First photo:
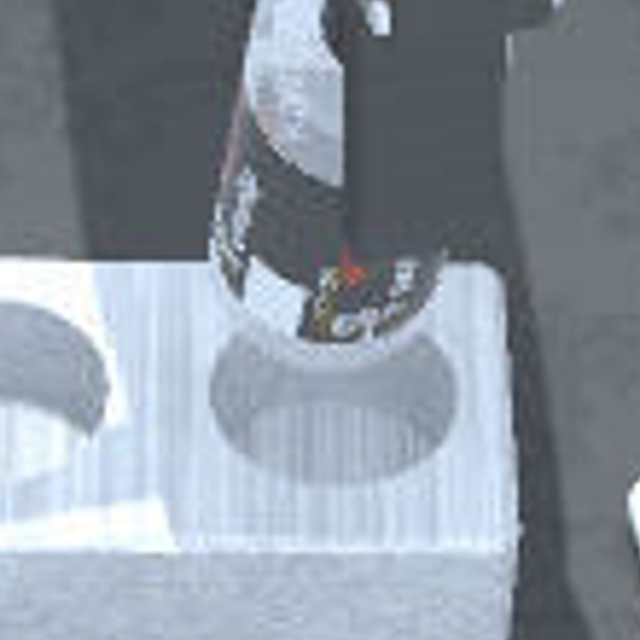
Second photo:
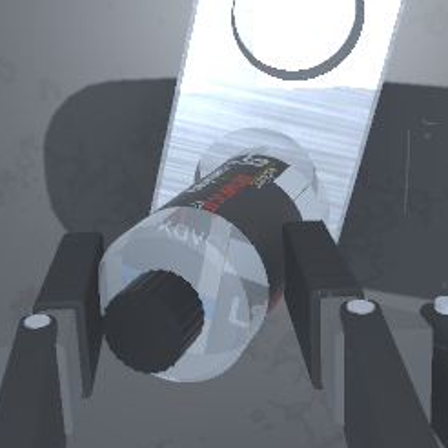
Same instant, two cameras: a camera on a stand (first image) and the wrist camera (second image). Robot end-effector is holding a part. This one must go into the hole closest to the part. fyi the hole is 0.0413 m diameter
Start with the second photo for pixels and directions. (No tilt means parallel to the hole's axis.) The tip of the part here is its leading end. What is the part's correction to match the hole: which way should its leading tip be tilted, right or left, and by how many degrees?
Left, 17 degrees
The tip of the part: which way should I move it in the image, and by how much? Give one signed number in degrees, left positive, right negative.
17°
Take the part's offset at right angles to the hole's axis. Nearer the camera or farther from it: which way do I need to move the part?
Farther from it.
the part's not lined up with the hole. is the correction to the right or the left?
to the left
